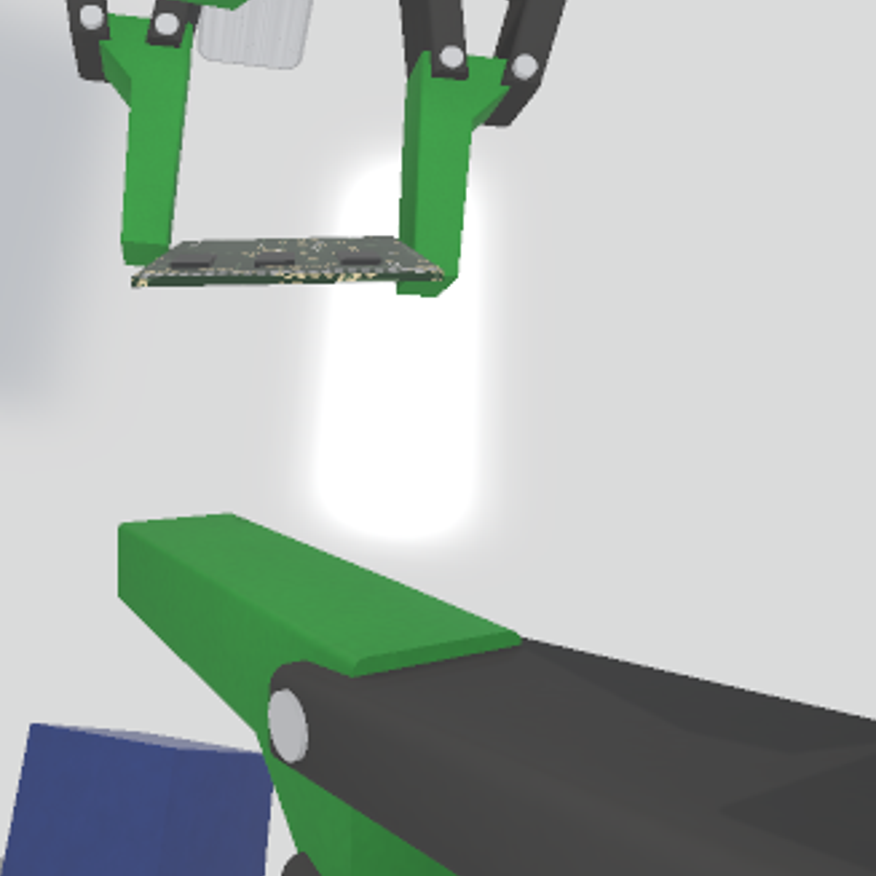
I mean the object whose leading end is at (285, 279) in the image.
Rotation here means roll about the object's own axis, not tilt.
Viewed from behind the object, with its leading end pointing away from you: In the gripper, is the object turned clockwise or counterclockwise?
Clockwise
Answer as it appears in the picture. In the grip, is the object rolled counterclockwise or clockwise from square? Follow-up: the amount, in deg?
8° counterclockwise
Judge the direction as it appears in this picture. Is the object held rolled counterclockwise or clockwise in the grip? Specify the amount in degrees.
8° counterclockwise
